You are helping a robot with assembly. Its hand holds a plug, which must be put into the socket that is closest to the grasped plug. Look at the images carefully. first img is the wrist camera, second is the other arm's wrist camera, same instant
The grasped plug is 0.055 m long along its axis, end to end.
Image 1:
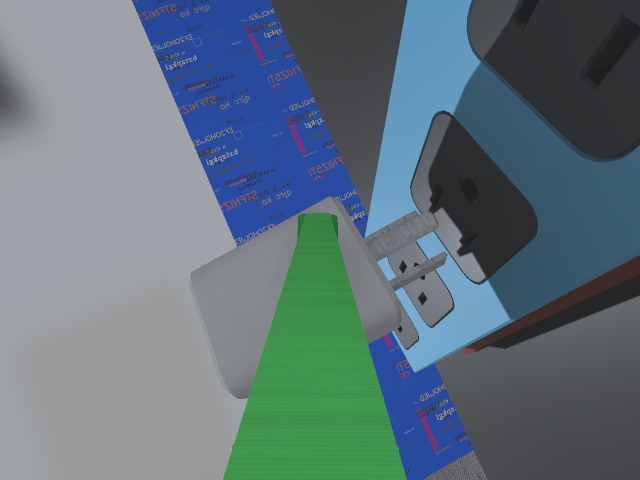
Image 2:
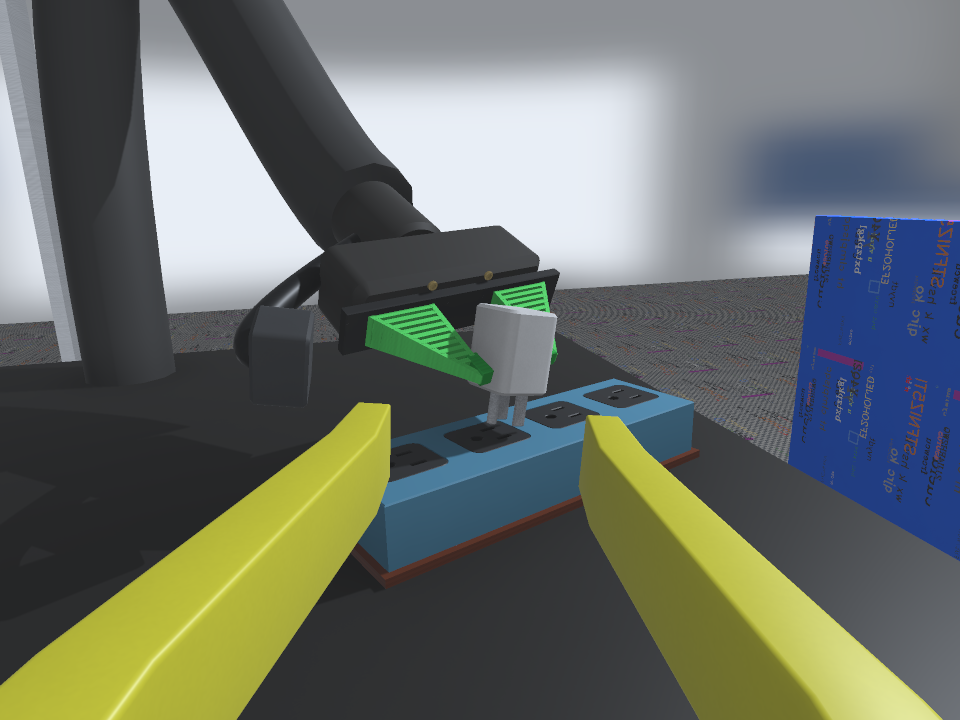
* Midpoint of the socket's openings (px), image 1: [458, 204]
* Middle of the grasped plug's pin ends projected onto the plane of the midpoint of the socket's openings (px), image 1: [447, 221]
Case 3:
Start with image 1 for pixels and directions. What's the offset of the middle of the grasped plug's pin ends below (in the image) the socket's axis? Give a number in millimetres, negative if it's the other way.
2.4
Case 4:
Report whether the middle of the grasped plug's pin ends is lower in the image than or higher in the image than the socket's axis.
Lower
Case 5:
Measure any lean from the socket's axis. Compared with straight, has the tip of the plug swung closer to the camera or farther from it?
closer
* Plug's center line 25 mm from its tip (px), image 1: [340, 278]
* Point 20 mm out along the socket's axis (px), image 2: [486, 395]
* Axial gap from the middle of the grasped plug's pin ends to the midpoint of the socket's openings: 4.3 mm
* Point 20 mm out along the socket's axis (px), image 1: [379, 240]
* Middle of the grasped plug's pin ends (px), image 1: [432, 228]
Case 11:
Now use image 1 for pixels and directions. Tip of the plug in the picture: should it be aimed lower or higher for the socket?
lower
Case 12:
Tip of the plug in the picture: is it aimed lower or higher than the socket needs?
higher
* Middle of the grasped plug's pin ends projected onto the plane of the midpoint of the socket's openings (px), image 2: [501, 431]
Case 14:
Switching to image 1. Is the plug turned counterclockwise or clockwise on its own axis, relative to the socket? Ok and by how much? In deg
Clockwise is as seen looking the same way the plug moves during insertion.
0°
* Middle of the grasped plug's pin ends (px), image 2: [500, 423]
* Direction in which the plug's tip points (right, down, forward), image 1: [0.88, -0.48, -0.02]
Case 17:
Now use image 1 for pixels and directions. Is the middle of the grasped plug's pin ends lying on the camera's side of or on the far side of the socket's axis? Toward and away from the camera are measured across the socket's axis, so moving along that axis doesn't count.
Far side
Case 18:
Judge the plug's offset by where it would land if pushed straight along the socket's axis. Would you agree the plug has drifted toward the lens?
No
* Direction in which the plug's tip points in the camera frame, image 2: [-0.13, 0.98, 0.13]
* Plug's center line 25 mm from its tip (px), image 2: [508, 371]
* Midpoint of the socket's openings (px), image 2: [486, 435]
